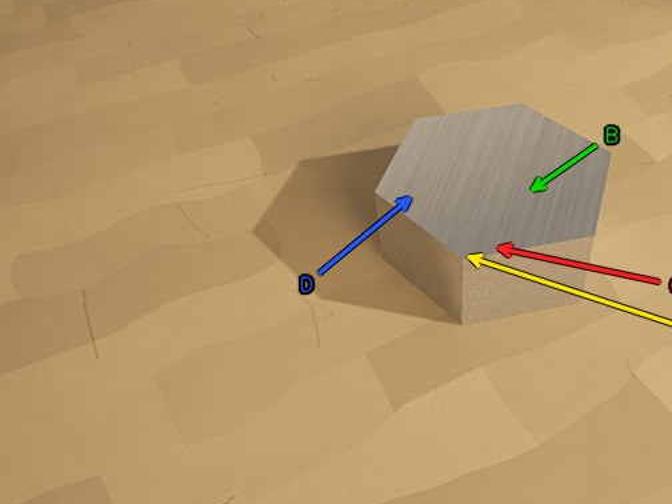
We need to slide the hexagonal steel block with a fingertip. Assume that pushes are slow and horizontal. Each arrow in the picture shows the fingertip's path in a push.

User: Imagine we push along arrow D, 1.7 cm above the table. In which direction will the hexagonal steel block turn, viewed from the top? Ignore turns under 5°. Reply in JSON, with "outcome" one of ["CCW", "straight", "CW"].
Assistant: {"outcome": "CW"}
